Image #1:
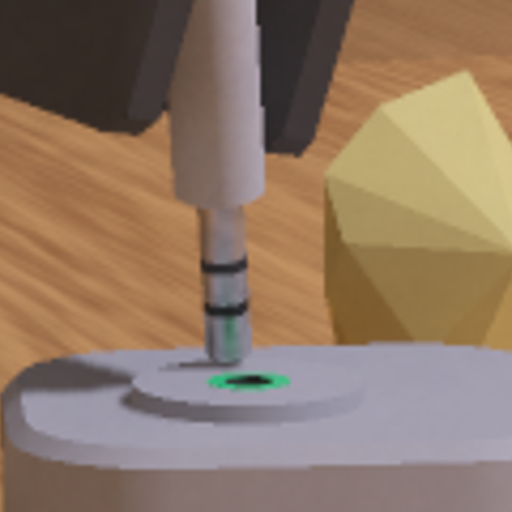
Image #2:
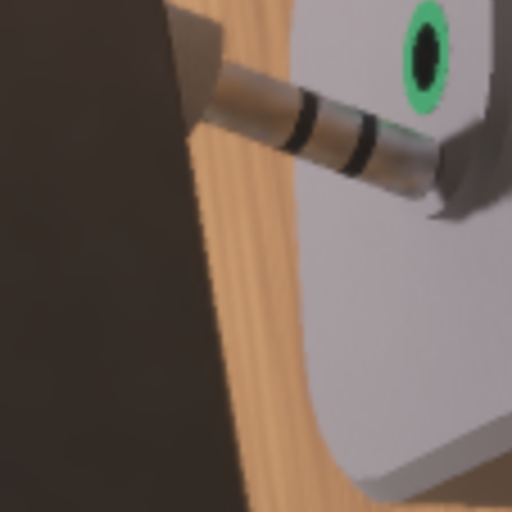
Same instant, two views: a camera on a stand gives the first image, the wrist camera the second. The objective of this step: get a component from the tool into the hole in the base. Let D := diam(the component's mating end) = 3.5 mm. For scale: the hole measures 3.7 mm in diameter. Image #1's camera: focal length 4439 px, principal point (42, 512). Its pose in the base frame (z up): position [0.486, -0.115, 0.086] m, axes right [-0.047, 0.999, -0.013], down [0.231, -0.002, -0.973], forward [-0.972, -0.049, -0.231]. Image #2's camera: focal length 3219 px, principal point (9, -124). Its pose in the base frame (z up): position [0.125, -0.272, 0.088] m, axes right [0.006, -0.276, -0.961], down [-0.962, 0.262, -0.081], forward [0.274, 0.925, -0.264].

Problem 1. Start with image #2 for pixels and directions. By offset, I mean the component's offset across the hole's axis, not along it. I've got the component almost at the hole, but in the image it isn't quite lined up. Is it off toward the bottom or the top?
bottom
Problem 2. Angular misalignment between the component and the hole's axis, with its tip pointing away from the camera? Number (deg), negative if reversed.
-1
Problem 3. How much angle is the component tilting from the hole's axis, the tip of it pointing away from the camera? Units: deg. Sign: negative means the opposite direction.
-1
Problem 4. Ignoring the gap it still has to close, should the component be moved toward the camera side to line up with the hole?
No
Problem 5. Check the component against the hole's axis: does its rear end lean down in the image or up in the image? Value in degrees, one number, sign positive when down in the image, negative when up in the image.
-16
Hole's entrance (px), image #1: (248, 381)
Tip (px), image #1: (229, 357)
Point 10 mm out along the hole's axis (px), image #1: (248, 248)
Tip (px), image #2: (432, 173)
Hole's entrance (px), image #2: (426, 57)
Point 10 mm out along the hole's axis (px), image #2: (251, 44)
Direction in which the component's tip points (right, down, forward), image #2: [0.91, 0.35, 0.22]
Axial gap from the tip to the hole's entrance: 0.5 mm
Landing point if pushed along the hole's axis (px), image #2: (441, 173)
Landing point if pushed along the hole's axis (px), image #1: (229, 363)
